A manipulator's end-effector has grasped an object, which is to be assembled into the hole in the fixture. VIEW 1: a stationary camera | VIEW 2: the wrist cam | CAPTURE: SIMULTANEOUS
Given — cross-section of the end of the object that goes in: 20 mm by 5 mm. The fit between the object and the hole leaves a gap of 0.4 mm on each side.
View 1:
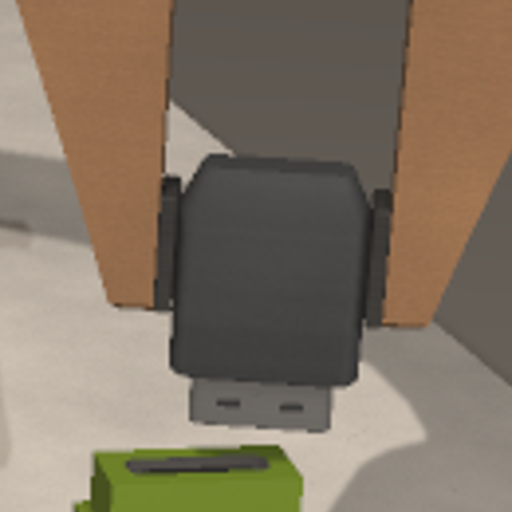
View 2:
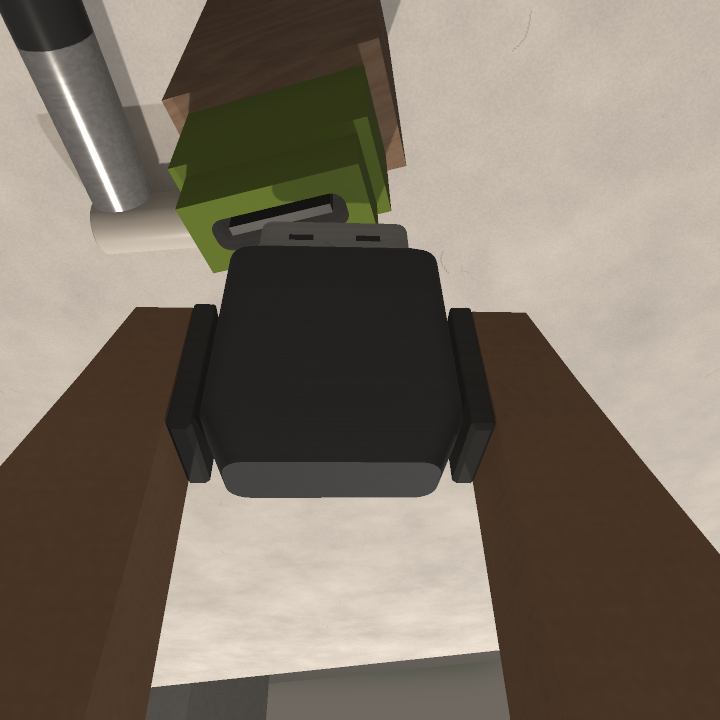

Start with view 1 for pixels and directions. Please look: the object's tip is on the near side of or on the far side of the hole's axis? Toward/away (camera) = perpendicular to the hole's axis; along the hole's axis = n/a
Far side
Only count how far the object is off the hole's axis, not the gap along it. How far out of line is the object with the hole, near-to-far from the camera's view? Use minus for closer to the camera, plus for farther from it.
+2.3 mm
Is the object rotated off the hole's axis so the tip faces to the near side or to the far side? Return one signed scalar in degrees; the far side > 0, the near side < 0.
0
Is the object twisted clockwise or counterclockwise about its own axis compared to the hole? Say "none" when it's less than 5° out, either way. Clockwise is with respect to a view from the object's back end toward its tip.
Clockwise
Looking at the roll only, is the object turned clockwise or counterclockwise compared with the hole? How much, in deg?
Clockwise, 17°
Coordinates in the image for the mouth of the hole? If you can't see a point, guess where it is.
(197, 464)
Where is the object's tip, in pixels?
(259, 422)
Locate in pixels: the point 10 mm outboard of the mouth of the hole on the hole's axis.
(202, 398)
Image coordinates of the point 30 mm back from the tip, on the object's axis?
(274, 219)
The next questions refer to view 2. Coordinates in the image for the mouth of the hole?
(279, 223)
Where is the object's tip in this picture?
(334, 236)
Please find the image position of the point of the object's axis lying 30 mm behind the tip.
(332, 413)
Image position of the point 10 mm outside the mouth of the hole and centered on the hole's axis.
(274, 266)
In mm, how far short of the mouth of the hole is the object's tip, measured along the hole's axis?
6.1 mm
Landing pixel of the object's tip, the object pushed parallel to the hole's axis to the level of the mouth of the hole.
(335, 210)
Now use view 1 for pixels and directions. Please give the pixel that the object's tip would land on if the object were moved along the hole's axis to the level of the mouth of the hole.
(256, 462)
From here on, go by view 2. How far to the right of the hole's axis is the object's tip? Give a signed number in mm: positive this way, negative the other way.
8.0
